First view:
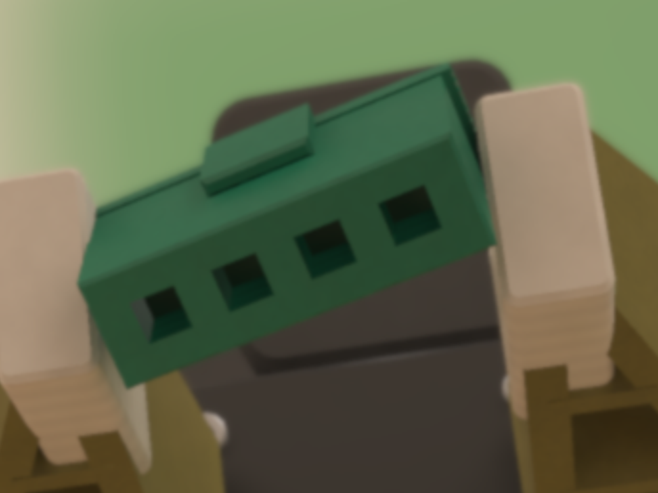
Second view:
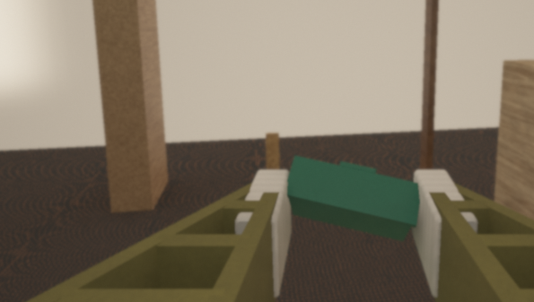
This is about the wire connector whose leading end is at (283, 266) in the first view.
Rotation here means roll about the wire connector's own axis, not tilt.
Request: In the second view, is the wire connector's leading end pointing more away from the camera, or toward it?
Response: Away
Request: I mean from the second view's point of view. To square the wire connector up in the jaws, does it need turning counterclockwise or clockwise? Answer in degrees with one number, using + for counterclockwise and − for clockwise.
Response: +13
